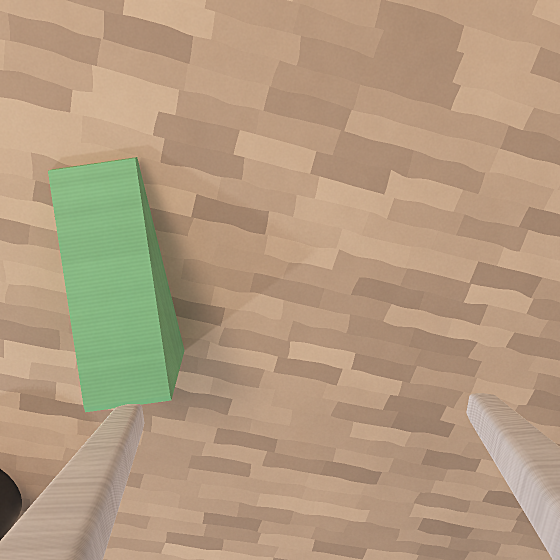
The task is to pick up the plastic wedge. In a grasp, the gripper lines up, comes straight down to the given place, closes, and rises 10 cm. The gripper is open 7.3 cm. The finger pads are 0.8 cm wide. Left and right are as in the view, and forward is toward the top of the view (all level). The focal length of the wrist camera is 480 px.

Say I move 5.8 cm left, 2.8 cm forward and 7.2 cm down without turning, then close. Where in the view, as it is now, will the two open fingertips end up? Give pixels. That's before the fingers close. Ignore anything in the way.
[3, 211] and [223, 208]

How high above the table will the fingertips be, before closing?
0.6 cm

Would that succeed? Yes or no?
Yes

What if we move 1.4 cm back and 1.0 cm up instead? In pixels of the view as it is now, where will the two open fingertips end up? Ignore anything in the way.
[140, 498] and [475, 485]

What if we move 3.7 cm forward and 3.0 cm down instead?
[153, 216] and [441, 212]
